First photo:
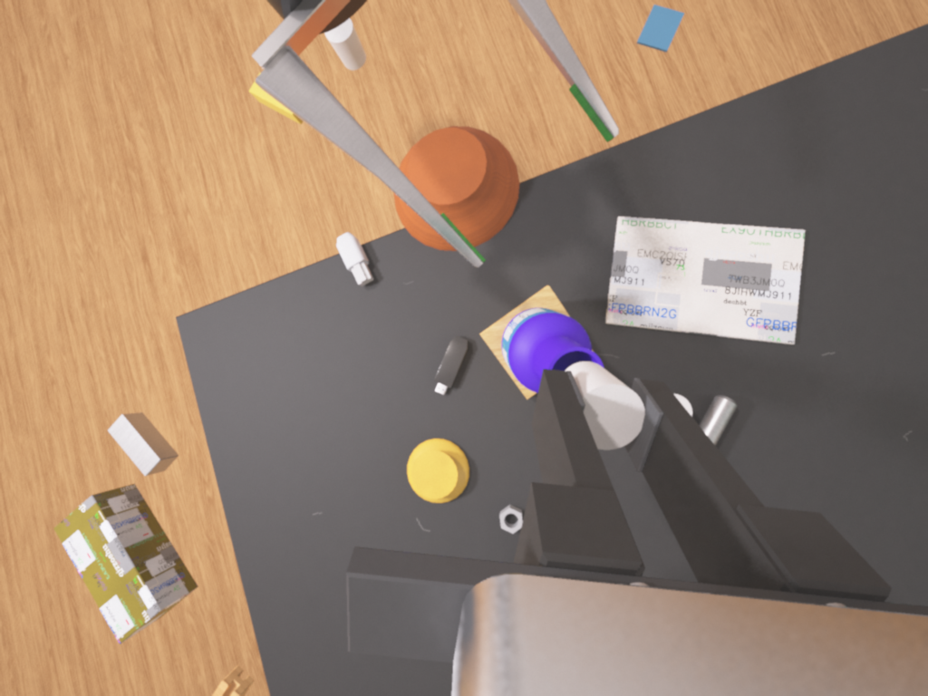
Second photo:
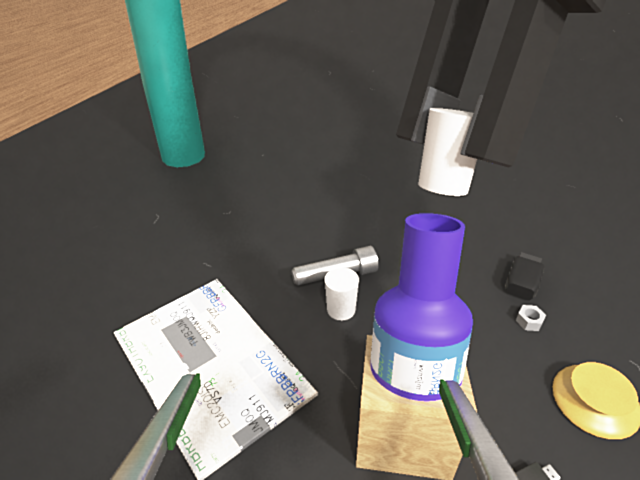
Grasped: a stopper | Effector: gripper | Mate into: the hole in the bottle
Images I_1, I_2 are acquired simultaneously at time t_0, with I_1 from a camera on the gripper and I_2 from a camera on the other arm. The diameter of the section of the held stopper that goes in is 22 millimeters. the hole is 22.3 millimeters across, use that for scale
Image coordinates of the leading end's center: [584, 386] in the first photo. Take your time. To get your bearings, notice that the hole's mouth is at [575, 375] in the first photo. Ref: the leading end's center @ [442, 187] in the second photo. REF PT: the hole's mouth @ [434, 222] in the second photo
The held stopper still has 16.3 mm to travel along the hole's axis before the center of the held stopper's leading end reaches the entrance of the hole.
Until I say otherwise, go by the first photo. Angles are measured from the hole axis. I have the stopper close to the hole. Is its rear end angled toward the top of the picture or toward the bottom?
Bottom
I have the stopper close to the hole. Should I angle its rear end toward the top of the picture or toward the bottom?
Top
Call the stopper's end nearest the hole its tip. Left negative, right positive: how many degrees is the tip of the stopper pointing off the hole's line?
3°
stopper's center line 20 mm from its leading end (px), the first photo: [599, 404]
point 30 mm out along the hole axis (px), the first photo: [600, 395]
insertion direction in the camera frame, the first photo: [-0.04, -0.19, 0.98]
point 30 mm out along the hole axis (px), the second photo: [443, 155]
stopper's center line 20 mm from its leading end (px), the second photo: [452, 141]
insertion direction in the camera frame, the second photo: [-0.03, 0.93, 0.37]
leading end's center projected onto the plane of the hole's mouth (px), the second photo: [438, 223]
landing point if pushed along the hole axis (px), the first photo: [572, 376]
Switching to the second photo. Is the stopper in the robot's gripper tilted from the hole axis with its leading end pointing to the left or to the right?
left
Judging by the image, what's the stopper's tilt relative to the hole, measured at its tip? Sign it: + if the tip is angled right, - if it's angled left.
-4°
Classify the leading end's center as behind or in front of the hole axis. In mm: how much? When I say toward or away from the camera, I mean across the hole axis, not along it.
in front, 0.6 mm
